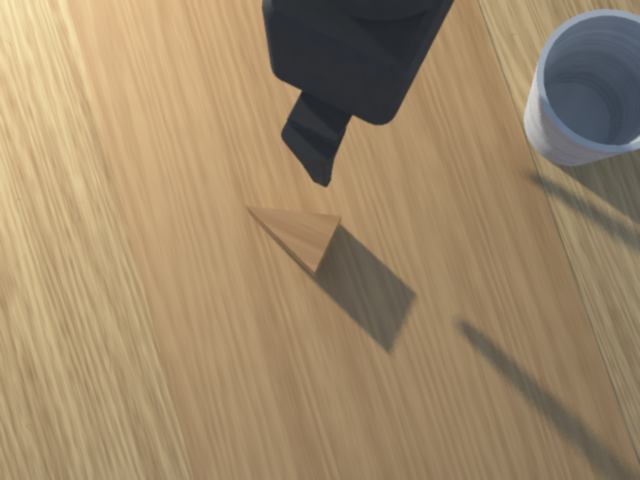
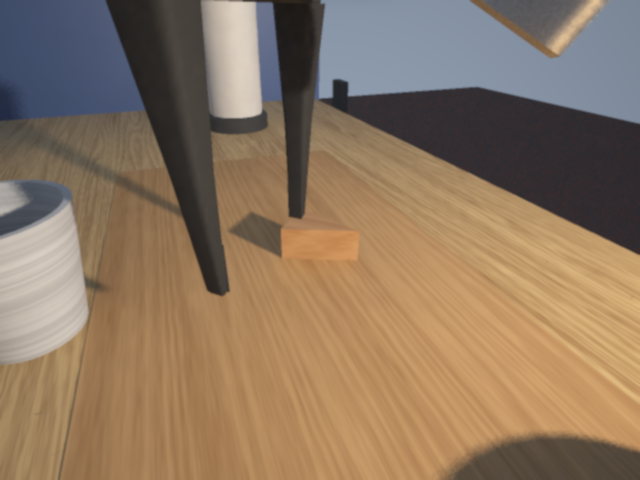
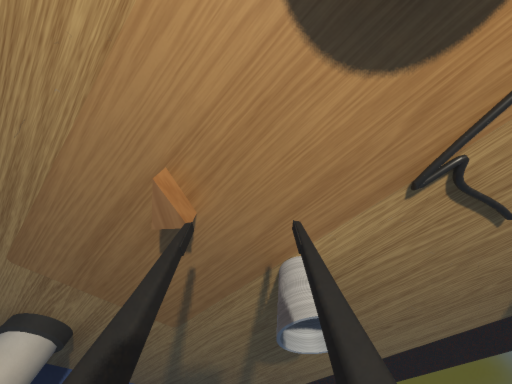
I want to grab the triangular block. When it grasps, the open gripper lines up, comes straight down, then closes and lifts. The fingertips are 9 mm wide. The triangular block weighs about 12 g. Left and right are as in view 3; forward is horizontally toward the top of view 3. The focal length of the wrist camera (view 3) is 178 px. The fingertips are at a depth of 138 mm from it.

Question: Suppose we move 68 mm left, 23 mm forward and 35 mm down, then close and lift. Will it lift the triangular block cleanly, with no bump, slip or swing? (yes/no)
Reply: yes

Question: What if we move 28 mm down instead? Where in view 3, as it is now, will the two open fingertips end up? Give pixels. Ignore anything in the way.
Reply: (202, 205) and (286, 204)

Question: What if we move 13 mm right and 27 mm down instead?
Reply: (216, 206) and (300, 205)

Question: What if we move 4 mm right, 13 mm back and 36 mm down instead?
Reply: (210, 212) and (288, 211)

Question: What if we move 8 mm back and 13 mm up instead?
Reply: (190, 246) and (294, 244)
